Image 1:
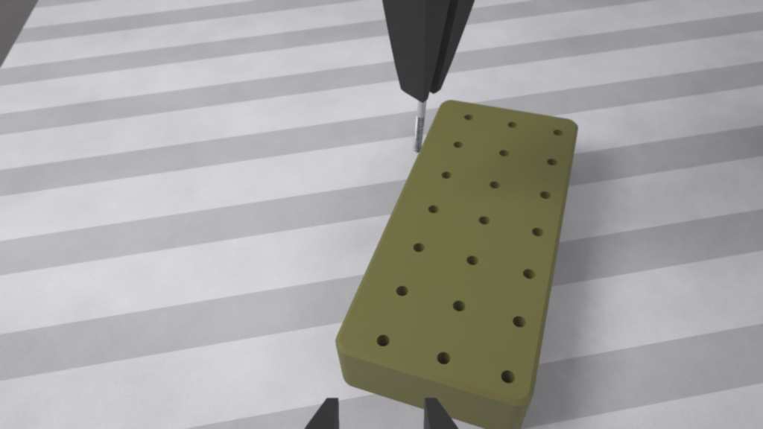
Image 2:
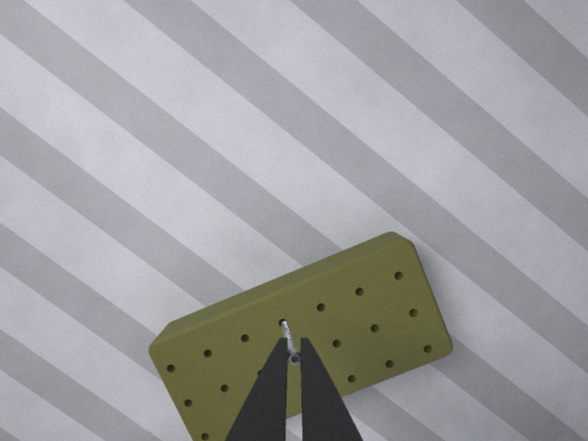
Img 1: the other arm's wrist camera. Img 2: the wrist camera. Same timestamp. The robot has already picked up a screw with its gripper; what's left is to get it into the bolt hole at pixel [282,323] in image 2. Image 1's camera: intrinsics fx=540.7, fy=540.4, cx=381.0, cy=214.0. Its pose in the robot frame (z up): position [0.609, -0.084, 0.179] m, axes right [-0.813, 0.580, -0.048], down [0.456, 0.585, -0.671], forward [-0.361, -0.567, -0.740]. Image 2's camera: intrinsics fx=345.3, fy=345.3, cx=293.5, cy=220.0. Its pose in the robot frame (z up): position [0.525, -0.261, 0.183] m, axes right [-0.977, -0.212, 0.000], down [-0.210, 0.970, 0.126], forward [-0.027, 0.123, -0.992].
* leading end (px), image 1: (417, 151)
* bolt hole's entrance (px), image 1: (433, 209)
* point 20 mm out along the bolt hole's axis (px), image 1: (434, 171)
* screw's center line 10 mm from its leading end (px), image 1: (419, 127)
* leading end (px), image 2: (284, 324)
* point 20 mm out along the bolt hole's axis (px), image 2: (281, 342)
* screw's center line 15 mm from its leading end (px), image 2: (289, 341)
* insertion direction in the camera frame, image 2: [0.00, -0.13, 0.99]
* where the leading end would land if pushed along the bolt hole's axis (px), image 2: (286, 303)
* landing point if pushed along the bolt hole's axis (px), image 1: (416, 195)

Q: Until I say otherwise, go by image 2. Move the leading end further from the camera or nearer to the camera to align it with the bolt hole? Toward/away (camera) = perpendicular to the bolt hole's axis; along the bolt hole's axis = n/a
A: further

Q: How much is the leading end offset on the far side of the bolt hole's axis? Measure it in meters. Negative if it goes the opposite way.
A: -0.0097

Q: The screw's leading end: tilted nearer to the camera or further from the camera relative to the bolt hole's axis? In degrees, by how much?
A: further, 1°

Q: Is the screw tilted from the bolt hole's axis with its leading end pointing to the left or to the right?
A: left

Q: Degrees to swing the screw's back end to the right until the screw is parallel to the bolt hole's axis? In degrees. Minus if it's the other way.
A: -8

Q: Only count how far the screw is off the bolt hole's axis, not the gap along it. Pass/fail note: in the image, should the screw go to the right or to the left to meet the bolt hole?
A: To the left

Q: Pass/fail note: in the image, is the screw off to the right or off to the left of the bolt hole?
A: Off to the right

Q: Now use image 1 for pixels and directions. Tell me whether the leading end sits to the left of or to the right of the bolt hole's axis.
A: left

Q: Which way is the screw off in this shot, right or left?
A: It's off to the left.
